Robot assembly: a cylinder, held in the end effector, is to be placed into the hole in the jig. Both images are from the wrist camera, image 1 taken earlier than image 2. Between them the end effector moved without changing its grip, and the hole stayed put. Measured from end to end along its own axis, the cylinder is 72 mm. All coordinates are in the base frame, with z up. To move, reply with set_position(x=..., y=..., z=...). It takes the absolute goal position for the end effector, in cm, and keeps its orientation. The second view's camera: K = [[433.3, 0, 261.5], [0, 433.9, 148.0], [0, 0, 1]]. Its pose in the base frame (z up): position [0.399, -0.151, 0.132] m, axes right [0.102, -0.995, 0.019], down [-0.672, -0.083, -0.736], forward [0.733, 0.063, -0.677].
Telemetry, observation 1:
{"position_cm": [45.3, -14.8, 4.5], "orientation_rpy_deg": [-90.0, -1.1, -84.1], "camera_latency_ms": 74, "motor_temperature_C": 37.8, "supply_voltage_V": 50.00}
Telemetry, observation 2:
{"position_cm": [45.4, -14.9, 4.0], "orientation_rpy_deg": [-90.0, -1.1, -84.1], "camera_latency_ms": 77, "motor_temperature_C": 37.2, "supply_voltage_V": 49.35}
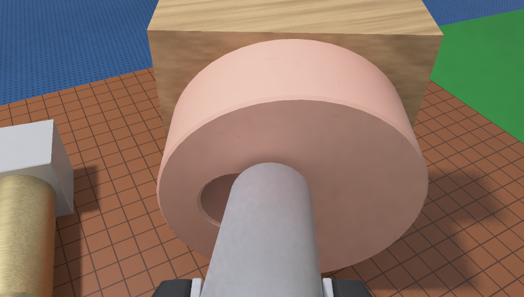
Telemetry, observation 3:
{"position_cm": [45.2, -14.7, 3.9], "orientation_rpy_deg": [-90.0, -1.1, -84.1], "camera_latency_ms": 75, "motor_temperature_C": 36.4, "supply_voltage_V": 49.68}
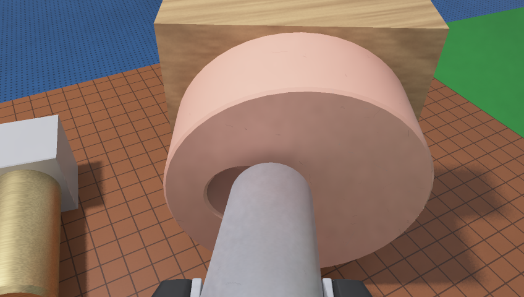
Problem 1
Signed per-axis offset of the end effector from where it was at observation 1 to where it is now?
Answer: [-0.1, 0.1, -0.6]
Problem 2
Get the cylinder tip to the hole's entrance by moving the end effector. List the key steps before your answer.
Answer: Now at [45.2, -14.7, 3.9]
Move by [0.9, 0.9, -1.0]
x: 45.2 + 0.9 = 46.1
y: -14.7 + 0.9 = -13.8
z: 3.9 - 1.0 = 2.9
Answer: set_position(x=46.1, y=-13.8, z=2.9)
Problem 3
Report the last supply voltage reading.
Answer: 49.68 V
